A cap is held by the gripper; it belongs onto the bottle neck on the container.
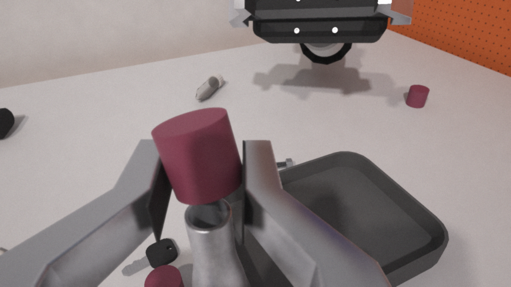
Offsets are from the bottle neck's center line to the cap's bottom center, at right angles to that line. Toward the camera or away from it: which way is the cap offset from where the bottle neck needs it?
Away
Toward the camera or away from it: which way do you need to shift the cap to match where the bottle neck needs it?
Toward
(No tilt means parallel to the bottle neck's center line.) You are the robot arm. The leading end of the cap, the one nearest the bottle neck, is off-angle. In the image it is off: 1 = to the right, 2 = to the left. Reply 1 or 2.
1
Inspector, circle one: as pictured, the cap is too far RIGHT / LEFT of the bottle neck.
Right
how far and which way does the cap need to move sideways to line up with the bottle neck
2.3 mm left
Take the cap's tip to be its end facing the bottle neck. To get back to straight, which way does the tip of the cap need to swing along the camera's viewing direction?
Away from the camera
